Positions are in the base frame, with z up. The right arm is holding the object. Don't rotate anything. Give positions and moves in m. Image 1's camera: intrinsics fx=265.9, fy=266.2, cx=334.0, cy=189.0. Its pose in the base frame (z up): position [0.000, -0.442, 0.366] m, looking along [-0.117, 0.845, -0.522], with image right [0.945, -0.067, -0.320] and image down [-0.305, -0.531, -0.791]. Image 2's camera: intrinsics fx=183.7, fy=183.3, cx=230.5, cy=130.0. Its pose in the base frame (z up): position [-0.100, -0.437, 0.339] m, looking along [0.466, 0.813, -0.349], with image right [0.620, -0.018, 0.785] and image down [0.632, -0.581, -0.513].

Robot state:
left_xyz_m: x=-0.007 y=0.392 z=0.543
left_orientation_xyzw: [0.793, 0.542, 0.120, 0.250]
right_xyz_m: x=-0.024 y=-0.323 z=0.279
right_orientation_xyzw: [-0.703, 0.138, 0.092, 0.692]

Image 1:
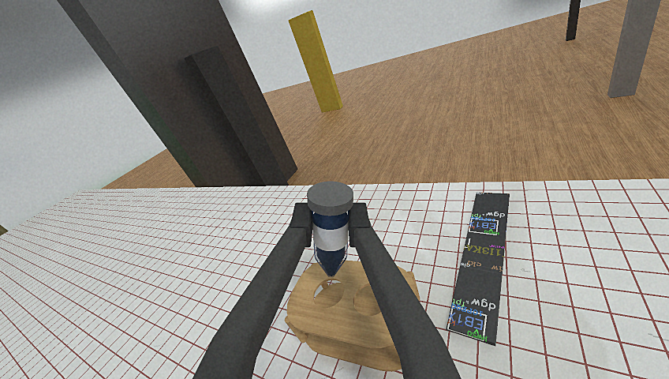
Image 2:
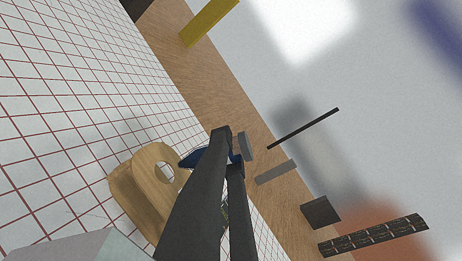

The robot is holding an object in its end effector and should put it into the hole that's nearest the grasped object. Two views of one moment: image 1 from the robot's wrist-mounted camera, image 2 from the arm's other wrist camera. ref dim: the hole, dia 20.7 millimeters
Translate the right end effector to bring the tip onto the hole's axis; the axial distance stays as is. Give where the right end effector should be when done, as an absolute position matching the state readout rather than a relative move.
x=-0.029 y=-0.329 z=0.279
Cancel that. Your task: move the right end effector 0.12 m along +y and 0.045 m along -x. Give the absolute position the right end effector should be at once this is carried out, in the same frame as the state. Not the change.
x=-0.069 y=-0.203 z=0.279
